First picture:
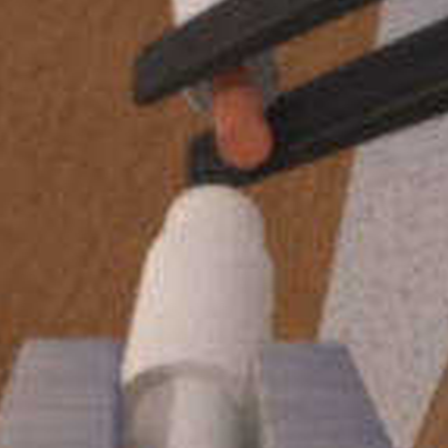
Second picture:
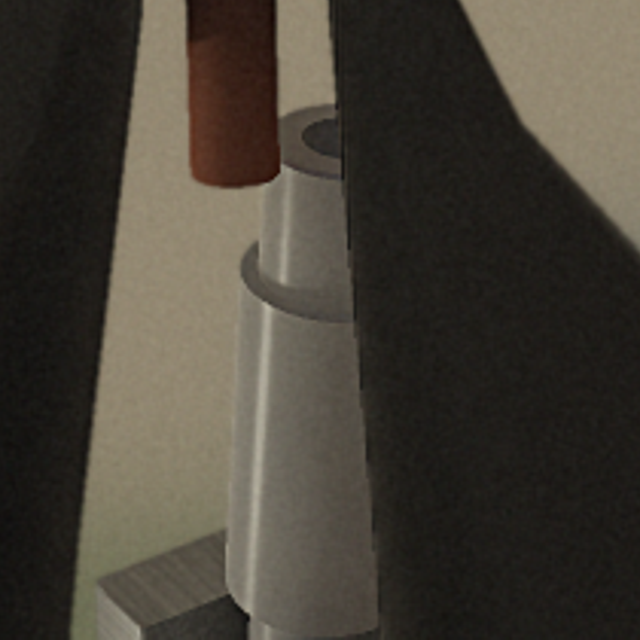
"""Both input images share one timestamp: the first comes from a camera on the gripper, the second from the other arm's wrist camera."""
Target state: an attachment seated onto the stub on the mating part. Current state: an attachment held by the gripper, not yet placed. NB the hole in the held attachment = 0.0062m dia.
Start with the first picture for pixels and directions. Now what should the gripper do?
Tilt the attachment's tail end 7° right, pivoting on its leading end. Move the attachment 5 mm right and 10 mm closer to the camera. Then slide it straight on.
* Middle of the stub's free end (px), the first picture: (244, 143)
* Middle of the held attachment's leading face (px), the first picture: (215, 228)
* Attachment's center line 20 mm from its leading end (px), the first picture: (202, 326)
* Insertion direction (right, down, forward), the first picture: [0.02, -0.65, 0.76]
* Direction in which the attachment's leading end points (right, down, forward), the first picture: [0.14, -0.65, 0.75]
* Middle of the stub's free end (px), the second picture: (234, 171)
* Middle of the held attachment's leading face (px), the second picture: (348, 138)
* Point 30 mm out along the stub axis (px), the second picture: (244, 592)
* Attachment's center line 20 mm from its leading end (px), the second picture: (331, 394)
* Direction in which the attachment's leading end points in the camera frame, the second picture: [0.06, -0.94, -0.34]
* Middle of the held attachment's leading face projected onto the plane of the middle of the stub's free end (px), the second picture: (347, 127)
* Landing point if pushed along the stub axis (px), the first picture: (214, 224)
